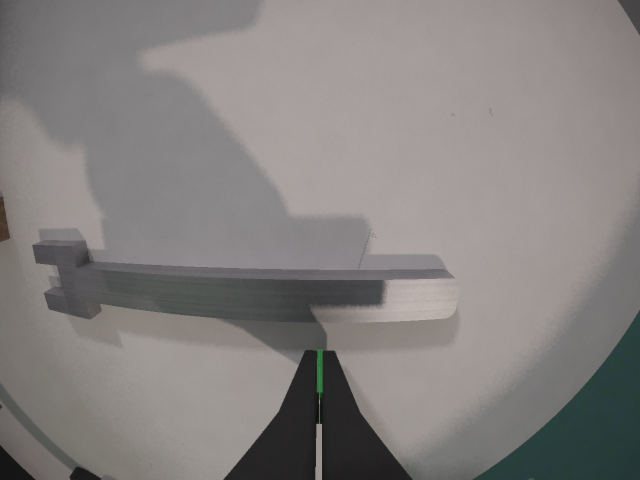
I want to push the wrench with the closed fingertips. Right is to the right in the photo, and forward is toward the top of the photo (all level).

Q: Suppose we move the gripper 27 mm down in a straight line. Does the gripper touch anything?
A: Yes
